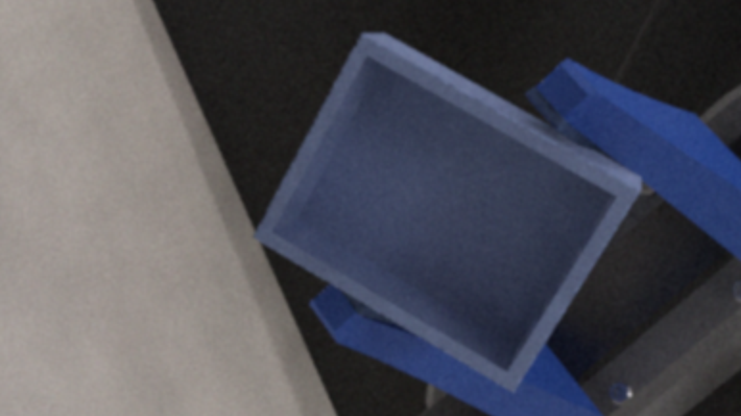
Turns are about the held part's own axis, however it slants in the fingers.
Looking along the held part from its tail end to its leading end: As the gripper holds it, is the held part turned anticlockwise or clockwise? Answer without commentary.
clockwise
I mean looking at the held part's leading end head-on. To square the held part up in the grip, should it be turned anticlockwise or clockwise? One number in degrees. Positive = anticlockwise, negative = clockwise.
-16
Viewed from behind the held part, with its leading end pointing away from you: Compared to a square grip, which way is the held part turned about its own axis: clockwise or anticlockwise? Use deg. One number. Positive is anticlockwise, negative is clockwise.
-16
